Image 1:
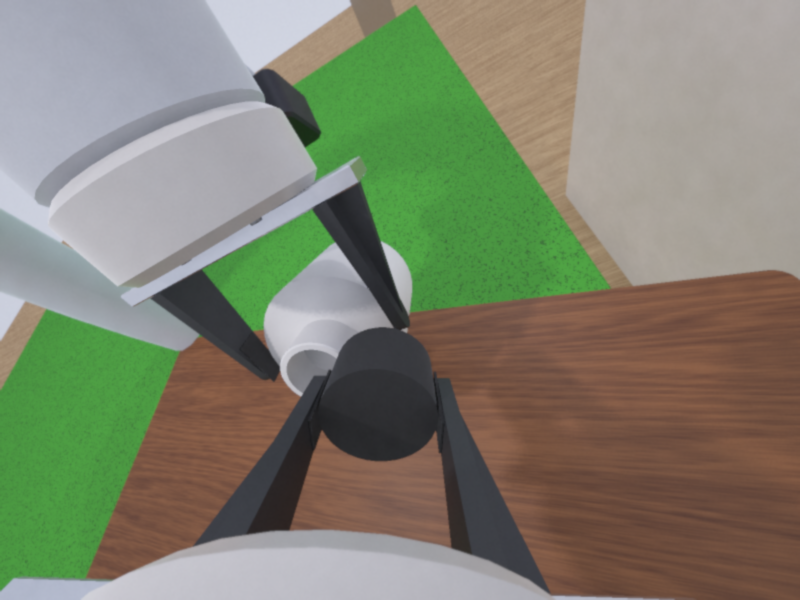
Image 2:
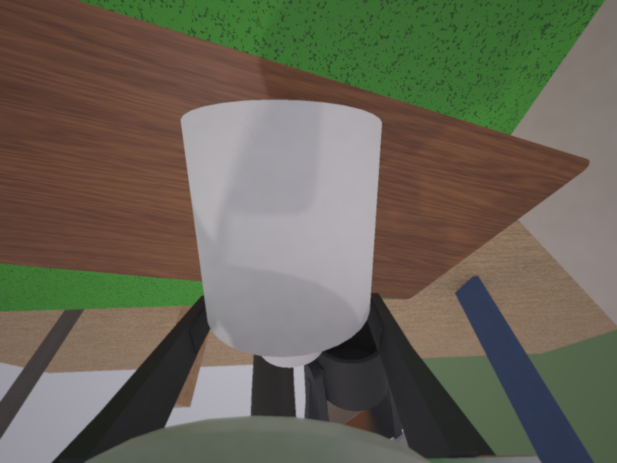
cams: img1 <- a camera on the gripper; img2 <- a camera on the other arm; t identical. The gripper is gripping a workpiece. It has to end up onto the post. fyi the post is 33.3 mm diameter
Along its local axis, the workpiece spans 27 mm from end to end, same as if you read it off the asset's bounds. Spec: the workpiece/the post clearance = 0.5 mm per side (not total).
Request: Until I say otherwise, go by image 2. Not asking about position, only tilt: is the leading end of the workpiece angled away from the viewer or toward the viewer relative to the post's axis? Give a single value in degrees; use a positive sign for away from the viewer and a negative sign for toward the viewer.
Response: 1
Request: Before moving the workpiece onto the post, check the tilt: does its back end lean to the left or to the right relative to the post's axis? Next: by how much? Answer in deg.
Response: 5° right
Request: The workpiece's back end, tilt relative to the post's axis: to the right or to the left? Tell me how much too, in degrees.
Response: 5° right
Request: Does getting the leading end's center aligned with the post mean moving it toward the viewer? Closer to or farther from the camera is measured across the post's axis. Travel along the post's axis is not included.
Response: Yes
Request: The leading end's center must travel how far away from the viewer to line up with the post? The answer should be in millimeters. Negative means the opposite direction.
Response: -8.5
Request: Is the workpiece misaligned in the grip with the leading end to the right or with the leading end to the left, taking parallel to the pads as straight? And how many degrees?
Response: 0°
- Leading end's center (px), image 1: (383, 368)
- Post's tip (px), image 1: (317, 375)
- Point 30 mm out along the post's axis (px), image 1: (286, 435)
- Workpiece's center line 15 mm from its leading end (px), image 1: (380, 394)
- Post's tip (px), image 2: (291, 340)
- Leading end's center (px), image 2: (348, 334)
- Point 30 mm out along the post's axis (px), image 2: (293, 388)
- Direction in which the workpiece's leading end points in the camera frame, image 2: [-0.10, -0.97, -0.21]
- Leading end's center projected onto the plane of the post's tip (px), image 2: (348, 331)
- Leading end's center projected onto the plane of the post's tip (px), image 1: (384, 365)
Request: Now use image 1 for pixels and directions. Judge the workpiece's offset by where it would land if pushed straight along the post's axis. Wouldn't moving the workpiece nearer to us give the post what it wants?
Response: No
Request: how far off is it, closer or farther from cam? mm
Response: closer, 17.0 mm
